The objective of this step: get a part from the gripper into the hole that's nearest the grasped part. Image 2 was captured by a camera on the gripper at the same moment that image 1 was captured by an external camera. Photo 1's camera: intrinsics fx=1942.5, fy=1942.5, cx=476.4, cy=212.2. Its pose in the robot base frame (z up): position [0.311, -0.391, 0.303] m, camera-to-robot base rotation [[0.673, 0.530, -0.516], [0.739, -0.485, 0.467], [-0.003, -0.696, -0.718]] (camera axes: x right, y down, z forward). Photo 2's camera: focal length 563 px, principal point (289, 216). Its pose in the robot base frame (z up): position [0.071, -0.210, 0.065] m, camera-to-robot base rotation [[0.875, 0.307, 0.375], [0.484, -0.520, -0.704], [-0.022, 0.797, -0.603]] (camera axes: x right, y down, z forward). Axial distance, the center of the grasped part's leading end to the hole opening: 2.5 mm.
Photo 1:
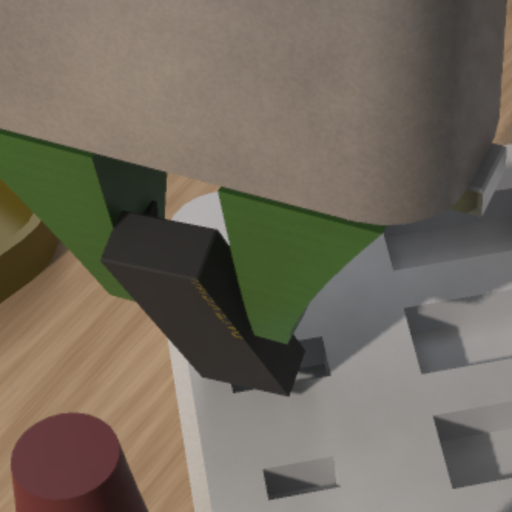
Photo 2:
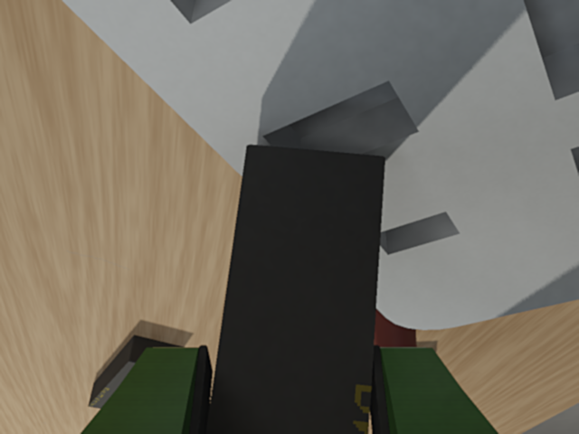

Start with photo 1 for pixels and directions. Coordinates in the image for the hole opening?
(278, 364)
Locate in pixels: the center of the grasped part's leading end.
(254, 364)
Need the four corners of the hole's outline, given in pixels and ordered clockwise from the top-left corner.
(225, 353), (322, 336), (331, 375), (232, 393)
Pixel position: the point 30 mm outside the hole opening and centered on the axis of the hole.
(265, 261)
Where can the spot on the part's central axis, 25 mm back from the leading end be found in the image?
(214, 314)
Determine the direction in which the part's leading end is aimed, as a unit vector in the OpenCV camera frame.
[0.19, 0.44, 0.88]
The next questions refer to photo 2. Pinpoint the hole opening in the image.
(340, 133)
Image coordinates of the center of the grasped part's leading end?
(315, 163)
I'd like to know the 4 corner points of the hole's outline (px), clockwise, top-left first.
(262, 136), (388, 80), (419, 131), (300, 177)
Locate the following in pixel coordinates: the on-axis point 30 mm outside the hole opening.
(349, 328)
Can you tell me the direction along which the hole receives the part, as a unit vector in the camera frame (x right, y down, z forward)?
[0.02, -0.80, 0.60]
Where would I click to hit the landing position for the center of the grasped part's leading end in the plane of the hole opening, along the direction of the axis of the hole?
(315, 150)
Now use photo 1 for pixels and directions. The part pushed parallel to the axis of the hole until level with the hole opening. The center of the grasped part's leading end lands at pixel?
(255, 372)
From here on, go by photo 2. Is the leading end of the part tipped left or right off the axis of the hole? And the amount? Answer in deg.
6° right
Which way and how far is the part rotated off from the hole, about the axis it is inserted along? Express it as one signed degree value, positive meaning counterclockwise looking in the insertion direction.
-32°
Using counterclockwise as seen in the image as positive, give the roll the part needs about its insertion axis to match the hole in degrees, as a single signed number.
32
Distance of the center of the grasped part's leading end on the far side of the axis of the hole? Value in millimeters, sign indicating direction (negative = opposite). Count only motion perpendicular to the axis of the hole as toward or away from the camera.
+3.2
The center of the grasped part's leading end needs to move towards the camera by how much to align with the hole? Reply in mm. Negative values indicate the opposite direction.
+3.2
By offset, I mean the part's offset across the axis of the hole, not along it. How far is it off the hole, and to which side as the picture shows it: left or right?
3.7 mm to the left
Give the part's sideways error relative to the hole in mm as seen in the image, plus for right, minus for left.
-3.7 mm
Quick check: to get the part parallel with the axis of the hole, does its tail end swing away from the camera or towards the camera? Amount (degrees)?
20° towards
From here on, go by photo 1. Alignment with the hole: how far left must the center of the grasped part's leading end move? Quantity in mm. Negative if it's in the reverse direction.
-4.6
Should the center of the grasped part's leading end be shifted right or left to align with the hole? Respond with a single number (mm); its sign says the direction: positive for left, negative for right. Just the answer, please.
-4.6
